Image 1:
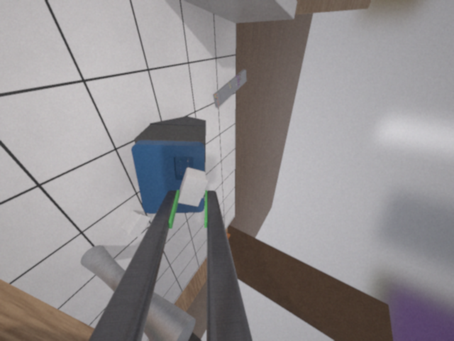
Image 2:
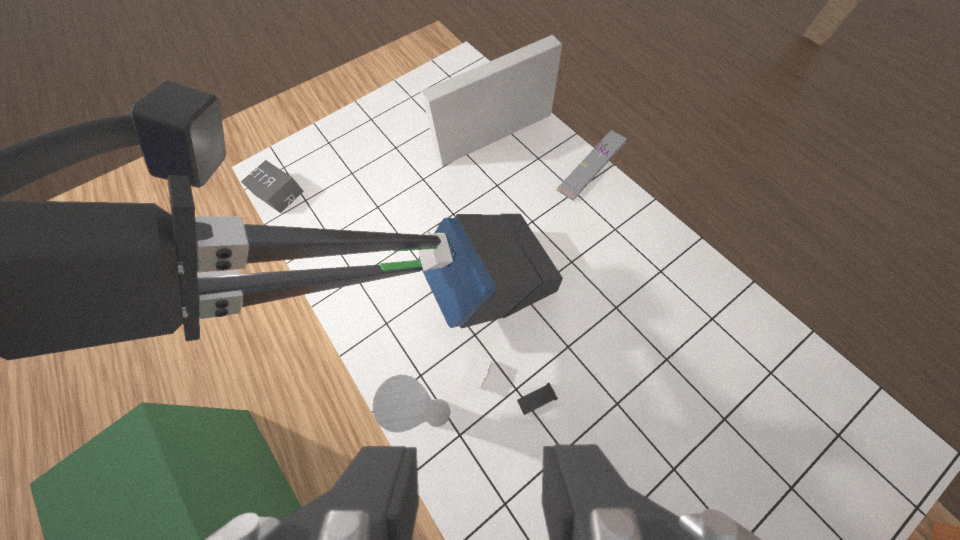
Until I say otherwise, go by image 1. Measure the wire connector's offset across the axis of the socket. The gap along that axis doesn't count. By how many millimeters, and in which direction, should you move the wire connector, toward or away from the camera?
3.9 mm toward the camera
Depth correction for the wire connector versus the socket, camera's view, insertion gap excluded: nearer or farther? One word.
nearer
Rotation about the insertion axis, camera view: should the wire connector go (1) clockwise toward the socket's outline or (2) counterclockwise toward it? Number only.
2
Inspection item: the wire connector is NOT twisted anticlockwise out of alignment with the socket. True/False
True
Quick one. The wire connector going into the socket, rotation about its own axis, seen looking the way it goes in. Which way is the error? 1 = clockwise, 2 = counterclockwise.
1
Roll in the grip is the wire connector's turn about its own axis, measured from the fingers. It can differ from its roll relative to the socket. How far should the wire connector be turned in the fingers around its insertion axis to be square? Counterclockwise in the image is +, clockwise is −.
18°
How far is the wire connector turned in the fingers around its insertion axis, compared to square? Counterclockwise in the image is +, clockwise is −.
-18°
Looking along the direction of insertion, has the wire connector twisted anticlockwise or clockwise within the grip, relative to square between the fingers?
clockwise
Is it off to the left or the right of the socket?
right
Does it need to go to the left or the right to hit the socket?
left
